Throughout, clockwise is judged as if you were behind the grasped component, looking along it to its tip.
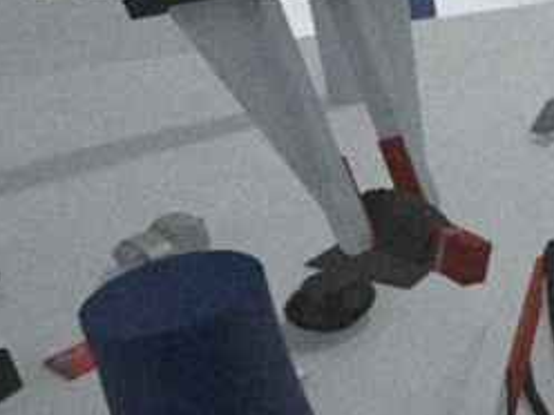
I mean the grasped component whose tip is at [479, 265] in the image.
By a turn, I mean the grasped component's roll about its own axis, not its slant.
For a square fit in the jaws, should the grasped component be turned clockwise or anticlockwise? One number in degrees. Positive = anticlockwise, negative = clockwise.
-19
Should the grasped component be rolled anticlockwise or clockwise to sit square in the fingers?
clockwise
